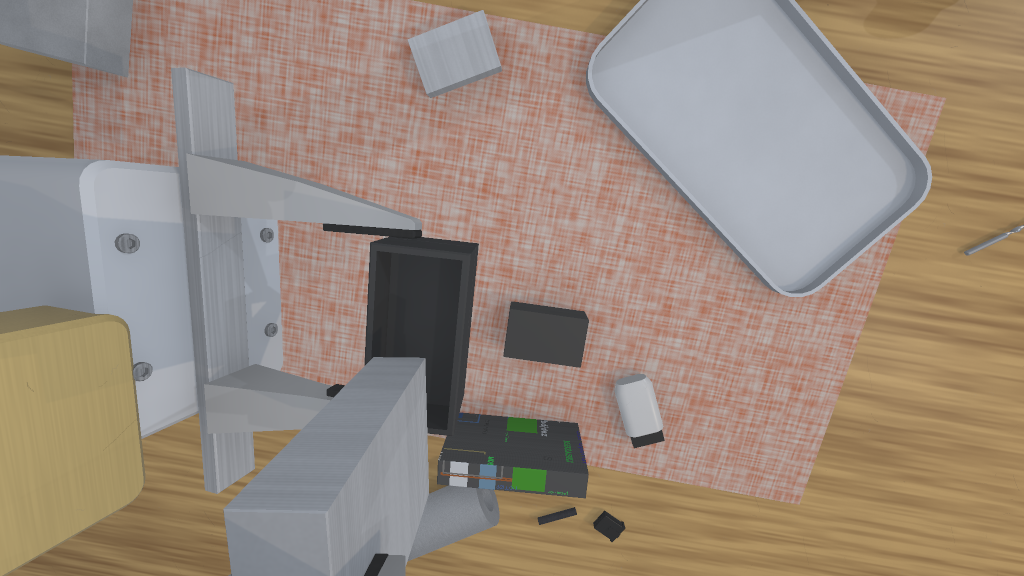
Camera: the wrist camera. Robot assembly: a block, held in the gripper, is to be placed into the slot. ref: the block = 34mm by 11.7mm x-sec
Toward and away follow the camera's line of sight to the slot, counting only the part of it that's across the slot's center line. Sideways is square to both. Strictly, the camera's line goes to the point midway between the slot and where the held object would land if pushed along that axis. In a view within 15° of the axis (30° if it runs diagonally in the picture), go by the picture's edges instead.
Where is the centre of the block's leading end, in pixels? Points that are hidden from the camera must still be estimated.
(402, 426)

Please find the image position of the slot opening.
(413, 344)

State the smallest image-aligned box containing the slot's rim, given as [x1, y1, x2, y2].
[368, 250, 462, 430]

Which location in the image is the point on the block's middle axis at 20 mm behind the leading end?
(374, 479)

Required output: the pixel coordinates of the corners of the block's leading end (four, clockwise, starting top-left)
(373, 356), (425, 357), (429, 492), (380, 491)

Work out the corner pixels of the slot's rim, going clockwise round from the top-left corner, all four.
(376, 250), (462, 260), (447, 430), (368, 421)

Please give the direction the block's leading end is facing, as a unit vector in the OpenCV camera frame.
[0.02, -0.18, 0.98]

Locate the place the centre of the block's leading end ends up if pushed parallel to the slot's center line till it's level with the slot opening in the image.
(404, 422)

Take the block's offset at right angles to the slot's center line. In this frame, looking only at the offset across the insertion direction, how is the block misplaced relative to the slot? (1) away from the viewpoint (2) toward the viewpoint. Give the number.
1

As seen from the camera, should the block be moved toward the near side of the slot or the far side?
near

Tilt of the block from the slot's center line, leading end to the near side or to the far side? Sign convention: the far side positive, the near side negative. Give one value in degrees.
1

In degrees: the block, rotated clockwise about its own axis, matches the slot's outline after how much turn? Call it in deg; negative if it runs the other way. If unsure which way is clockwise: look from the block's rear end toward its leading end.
6

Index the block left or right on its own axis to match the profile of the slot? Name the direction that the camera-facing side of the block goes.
right

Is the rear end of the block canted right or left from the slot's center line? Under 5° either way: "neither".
neither
